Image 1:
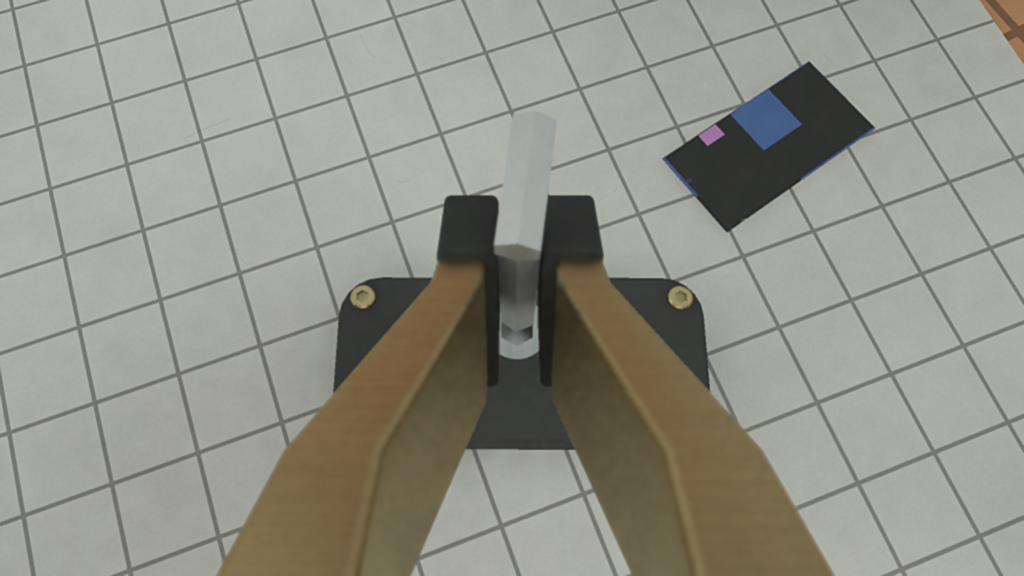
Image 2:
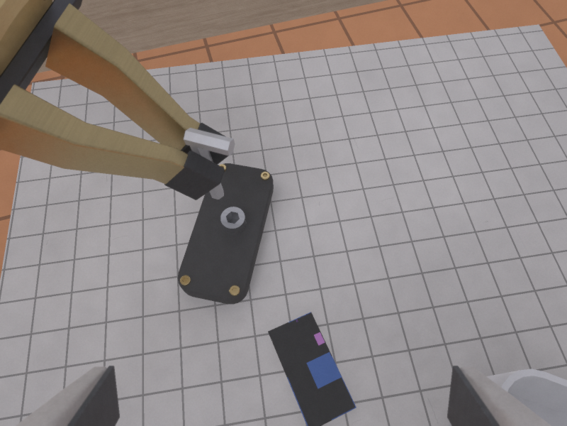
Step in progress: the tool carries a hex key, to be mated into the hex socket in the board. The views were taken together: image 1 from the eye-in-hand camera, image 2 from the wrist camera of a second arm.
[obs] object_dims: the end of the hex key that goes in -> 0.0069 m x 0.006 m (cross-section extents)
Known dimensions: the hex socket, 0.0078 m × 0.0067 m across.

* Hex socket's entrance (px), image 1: (516, 328)
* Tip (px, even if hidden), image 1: (518, 314)
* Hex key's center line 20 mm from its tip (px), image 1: (519, 281)
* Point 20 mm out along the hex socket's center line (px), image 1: (518, 297)
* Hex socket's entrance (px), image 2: (232, 217)
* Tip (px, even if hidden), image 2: (217, 194)
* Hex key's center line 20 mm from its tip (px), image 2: (209, 171)
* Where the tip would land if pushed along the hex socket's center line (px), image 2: (224, 215)
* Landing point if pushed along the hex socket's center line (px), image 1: (516, 350)
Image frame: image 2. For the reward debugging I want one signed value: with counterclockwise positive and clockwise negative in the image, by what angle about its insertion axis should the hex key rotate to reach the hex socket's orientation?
7°
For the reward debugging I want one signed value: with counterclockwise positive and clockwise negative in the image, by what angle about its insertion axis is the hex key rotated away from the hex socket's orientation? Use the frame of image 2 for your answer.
-7°
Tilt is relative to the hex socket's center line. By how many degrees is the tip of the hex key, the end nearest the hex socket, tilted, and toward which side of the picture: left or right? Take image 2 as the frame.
3° to the right
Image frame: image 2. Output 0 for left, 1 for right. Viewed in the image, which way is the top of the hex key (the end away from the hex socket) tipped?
0
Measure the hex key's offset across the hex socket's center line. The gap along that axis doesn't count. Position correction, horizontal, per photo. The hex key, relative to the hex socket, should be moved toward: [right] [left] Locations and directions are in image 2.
Right
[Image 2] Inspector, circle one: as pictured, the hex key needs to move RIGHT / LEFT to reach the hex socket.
Right
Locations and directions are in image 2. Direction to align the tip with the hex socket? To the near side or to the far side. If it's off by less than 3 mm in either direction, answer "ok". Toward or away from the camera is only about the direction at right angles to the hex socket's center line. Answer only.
ok
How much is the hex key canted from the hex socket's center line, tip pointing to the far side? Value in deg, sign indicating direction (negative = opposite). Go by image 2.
-2
